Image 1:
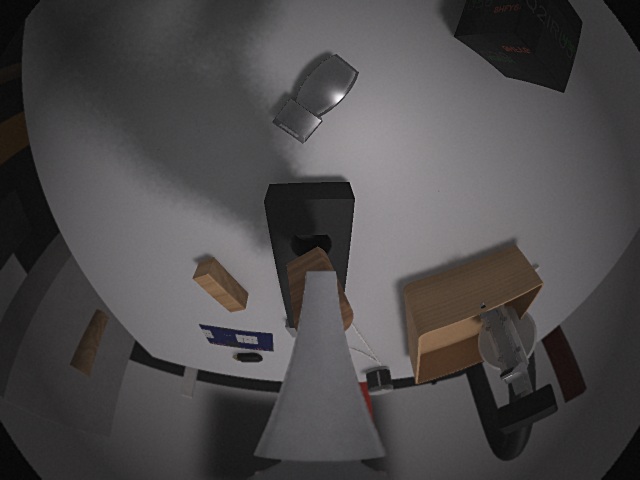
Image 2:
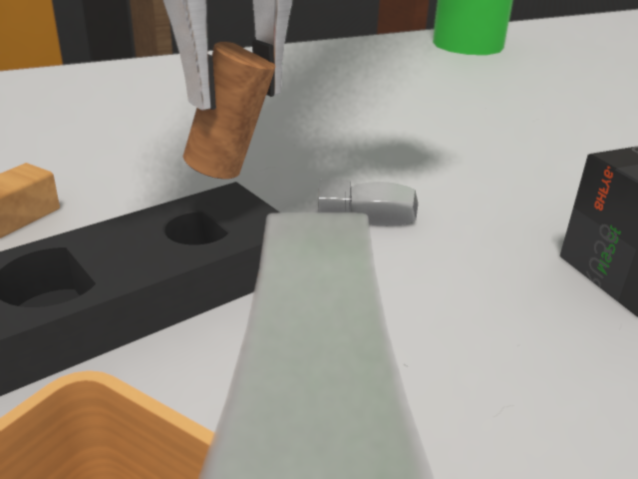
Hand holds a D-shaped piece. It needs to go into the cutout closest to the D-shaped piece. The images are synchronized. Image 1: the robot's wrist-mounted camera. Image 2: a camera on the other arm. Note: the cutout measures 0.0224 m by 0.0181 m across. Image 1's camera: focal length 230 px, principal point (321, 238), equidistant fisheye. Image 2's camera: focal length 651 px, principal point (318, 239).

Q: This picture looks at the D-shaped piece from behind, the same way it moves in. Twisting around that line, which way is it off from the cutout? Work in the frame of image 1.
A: Counterclockwise.
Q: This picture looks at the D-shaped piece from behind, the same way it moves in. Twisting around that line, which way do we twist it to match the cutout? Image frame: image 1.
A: Clockwise.
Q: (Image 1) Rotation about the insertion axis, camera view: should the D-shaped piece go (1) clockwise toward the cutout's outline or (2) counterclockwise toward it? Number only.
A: 1
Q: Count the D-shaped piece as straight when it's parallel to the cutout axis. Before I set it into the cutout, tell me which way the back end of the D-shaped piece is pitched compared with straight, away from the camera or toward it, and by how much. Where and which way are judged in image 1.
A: Toward the camera by 17°
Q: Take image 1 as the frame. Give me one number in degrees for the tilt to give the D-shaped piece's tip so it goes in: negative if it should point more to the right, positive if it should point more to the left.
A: -8°
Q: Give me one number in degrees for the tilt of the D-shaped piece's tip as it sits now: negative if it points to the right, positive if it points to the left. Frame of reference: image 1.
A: +8°
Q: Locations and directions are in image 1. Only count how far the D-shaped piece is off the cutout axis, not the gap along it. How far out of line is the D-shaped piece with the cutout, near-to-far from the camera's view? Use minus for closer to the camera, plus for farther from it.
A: -7.4 mm
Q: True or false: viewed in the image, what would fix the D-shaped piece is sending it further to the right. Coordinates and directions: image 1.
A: True
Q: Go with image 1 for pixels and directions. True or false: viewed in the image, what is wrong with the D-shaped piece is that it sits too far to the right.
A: False
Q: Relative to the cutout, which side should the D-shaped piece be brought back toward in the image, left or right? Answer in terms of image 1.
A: Right
